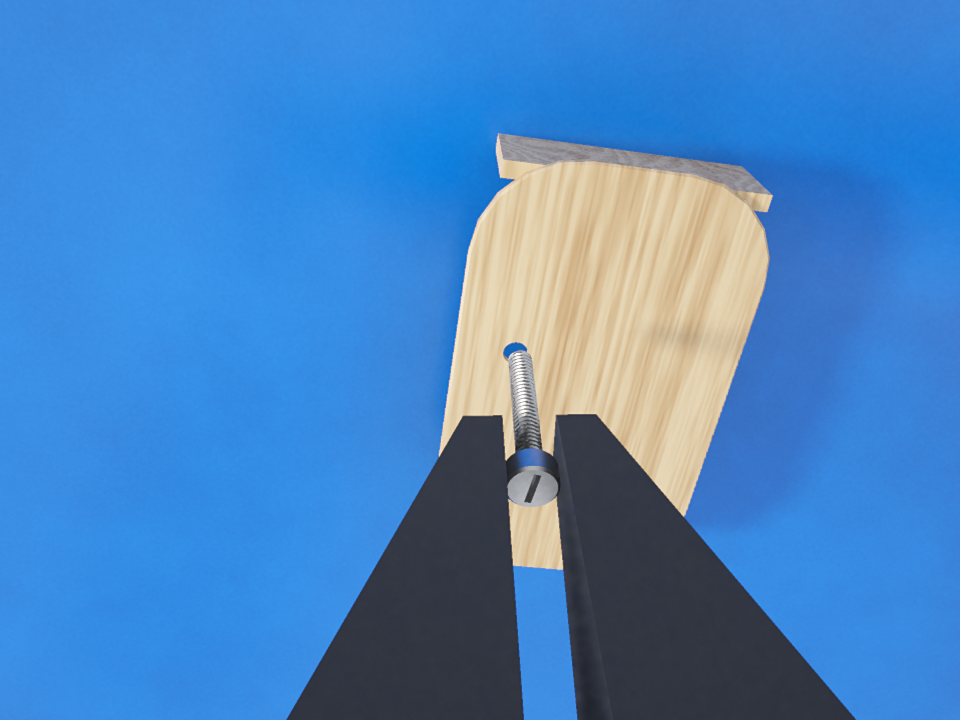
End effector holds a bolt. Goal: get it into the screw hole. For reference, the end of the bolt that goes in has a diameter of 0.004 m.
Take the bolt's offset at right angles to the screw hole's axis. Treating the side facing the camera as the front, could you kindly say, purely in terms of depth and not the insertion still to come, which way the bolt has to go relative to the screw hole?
Toward the back

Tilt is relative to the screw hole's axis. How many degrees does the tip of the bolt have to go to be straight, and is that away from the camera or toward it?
5°, away from the camera

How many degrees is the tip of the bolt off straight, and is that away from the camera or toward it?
5°, toward the camera
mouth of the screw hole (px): (515, 353)
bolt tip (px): (520, 359)
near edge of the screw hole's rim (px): (514, 342)
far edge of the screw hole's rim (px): (517, 363)
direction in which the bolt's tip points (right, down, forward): [-0.01, -0.58, 0.82]
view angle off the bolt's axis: 35 degrees
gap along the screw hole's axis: 14.5 mm
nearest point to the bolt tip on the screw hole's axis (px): (521, 395)
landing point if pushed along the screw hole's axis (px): (514, 319)
